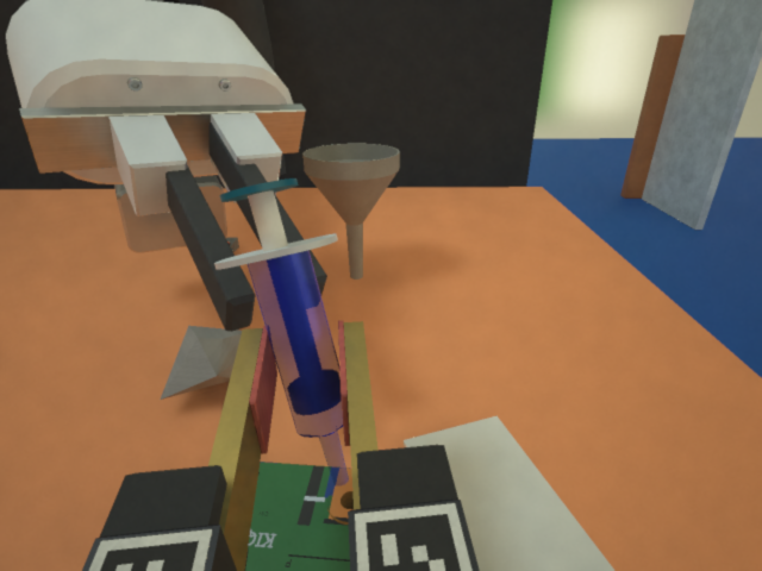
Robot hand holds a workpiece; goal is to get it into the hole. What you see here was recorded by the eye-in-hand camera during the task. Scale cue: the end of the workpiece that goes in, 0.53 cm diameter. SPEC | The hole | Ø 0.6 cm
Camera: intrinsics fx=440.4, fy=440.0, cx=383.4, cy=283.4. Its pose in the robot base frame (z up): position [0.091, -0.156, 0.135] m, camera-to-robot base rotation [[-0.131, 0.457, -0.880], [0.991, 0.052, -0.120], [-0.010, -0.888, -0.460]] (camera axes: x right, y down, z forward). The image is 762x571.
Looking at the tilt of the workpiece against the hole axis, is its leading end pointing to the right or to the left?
Right
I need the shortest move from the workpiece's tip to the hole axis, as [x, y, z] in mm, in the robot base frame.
[-3.4, 1.4, 0.0]
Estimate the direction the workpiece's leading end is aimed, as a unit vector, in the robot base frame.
[0.24, 0.25, -0.94]
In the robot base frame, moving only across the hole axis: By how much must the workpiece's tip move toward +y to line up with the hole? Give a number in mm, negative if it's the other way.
1.4
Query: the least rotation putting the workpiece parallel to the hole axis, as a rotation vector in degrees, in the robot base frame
[-15, 14, 0]
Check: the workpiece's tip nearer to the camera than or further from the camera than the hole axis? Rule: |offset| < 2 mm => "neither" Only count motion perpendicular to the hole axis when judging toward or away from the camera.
Nearer
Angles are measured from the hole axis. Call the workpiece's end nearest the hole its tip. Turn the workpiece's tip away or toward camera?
away
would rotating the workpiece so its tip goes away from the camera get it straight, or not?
yes
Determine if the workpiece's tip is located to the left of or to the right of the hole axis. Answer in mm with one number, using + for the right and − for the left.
-2.2
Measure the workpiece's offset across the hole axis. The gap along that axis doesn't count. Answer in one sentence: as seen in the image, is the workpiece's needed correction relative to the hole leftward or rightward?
Its needed correction is rightward.
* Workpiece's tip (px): [341, 480]
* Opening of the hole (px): [350, 500]
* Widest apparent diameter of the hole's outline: 21 px
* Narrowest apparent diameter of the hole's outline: 18 px
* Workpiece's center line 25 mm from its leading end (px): [318, 398]
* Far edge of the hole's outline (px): [349, 491]
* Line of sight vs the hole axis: 37°
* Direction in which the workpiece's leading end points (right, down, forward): [0.23, 0.96, 0.19]
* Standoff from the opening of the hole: 12.3 mm
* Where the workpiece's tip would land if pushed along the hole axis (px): [343, 510]
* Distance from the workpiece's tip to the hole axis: 3.6 mm
